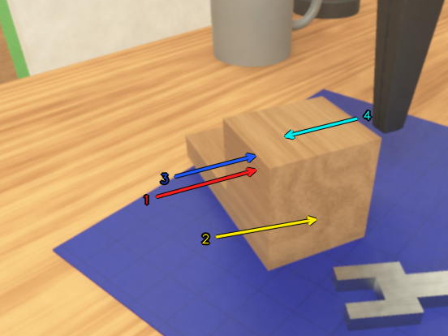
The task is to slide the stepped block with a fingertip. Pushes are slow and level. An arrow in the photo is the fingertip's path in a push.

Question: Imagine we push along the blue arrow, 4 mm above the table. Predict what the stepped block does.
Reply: It slides, and turns clockwise by about 35° (seen from above).

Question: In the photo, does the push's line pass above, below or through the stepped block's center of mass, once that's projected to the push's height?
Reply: Above it

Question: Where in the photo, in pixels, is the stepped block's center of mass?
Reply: (281, 173)

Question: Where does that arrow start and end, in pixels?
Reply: From (175, 176) to (254, 156)
